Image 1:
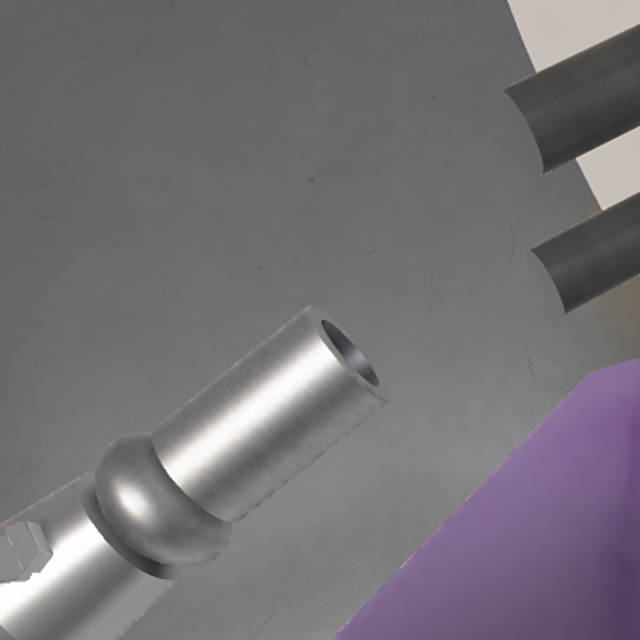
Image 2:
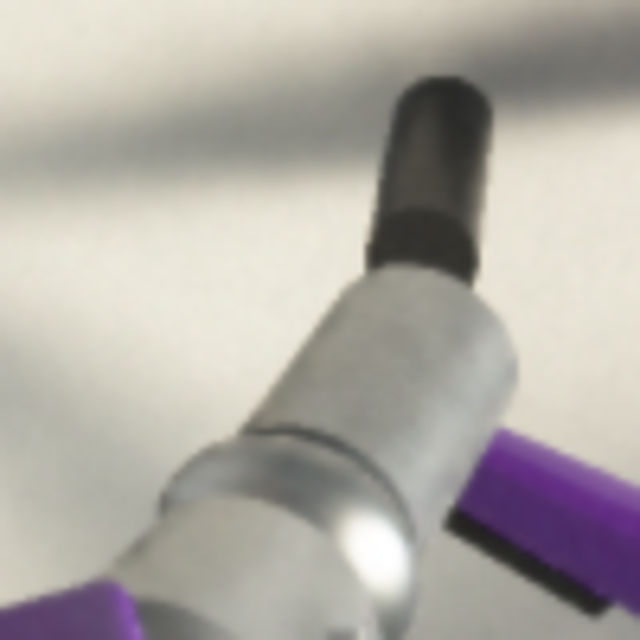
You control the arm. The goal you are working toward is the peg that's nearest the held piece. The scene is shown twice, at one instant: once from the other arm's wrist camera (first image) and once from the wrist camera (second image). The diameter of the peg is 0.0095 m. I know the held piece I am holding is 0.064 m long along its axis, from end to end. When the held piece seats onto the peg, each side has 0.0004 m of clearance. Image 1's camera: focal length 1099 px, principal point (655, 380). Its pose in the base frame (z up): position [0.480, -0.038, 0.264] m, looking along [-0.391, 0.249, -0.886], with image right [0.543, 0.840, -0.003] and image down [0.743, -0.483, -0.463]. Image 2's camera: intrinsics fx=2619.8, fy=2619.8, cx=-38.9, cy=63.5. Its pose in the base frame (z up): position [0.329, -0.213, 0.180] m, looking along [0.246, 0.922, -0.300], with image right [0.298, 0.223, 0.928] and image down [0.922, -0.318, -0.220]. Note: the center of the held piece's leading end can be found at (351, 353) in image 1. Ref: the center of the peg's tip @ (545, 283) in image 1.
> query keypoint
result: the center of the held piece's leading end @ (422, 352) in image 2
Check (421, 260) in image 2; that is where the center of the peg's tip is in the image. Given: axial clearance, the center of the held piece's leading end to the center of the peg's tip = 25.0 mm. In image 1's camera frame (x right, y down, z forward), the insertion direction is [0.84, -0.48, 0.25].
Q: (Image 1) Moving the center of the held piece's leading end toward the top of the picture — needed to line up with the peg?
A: no

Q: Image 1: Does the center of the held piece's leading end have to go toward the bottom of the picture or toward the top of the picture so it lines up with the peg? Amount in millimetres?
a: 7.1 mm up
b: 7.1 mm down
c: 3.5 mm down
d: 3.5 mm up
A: c

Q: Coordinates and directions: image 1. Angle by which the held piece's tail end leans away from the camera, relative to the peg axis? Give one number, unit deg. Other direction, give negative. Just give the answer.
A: +13

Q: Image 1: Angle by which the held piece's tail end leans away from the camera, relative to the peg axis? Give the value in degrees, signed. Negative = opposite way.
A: +13

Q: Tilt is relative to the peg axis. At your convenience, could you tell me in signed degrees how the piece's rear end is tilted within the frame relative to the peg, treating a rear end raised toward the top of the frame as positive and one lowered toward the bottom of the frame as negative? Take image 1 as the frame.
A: -10°

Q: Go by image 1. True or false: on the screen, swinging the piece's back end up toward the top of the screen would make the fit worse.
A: False
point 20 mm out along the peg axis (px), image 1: (402, 359)
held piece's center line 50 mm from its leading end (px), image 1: (21, 613)
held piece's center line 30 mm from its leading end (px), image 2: (272, 580)
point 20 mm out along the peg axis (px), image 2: (405, 362)
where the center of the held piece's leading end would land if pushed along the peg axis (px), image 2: (440, 225)
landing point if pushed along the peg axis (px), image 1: (532, 258)
